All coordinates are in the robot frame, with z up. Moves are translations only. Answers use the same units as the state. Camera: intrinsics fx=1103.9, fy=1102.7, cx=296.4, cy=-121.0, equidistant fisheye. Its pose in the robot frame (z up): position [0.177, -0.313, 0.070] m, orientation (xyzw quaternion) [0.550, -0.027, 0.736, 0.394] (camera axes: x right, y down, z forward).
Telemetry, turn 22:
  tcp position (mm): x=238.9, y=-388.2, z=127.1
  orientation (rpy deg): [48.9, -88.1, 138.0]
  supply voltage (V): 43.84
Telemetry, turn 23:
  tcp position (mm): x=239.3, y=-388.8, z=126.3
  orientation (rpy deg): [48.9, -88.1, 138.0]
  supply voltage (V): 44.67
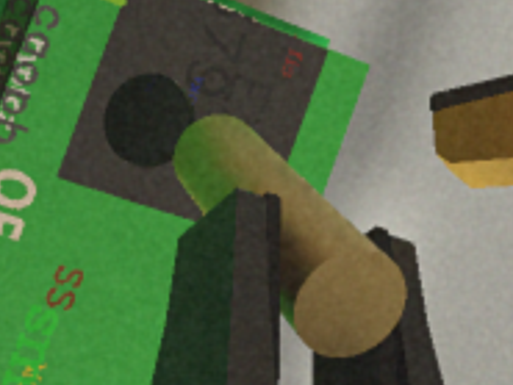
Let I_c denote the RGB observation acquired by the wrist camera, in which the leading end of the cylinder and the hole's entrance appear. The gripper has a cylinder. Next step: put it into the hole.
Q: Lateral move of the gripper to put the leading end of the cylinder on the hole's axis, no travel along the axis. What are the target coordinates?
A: x=239.6, y=-388.5, z=123.2
